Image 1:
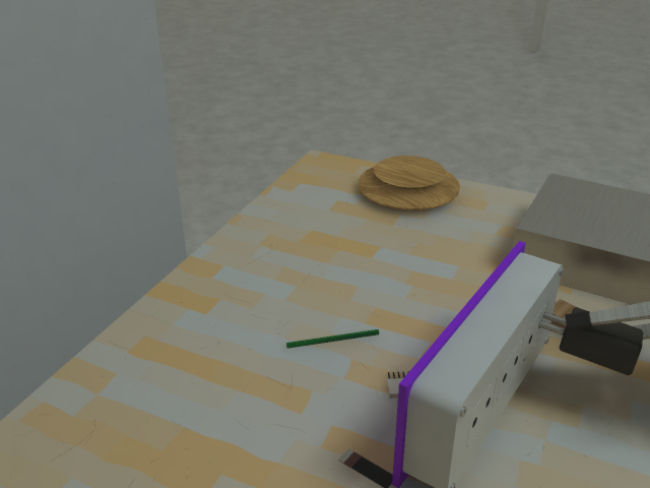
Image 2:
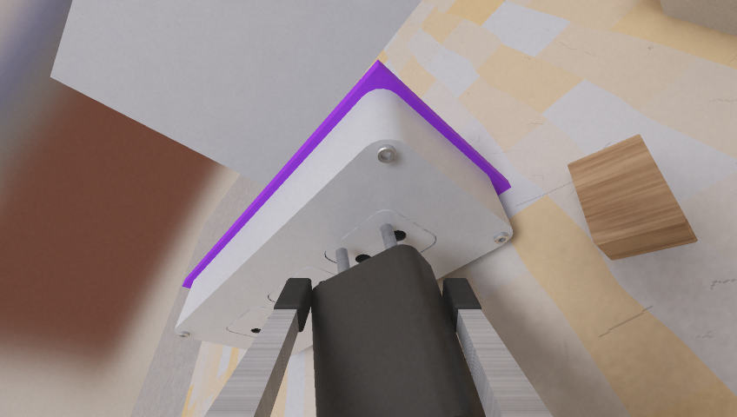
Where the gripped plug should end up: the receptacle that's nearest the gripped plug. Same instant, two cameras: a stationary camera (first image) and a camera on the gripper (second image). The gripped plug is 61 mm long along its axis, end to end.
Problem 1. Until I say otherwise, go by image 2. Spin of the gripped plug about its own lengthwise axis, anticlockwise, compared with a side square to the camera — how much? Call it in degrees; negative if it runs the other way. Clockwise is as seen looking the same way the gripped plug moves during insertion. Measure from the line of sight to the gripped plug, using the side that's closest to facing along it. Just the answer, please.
24
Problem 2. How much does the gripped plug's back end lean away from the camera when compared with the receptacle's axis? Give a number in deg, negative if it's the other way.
-1
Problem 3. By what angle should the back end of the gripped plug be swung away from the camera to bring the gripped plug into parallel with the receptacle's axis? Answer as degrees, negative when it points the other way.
1
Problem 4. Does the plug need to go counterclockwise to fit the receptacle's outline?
Yes
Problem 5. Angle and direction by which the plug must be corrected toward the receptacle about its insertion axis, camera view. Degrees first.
18° counterclockwise
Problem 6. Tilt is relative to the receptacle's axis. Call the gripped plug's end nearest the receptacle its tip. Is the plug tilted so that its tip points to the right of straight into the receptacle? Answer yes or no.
no
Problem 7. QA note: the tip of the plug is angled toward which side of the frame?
Left
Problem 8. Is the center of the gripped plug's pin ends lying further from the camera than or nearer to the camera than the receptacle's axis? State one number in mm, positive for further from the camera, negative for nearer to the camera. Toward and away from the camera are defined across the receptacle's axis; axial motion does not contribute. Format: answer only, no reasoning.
-8.4
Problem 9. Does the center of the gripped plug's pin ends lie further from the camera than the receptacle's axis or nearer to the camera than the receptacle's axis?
nearer
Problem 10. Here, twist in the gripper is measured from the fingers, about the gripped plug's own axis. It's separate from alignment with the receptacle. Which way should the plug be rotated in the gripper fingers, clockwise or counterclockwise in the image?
Clockwise
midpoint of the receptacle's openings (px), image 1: (535, 331)
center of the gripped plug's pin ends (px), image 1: (541, 318)
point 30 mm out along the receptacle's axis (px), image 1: (580, 348)
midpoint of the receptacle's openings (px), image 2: (379, 248)
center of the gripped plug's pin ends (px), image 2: (363, 239)
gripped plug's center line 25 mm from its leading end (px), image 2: (376, 302)
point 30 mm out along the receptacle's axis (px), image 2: (385, 325)
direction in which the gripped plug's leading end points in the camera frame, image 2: [-0.19, -0.70, 0.69]
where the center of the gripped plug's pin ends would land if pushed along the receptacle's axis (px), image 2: (363, 235)
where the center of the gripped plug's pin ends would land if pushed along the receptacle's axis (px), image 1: (539, 318)
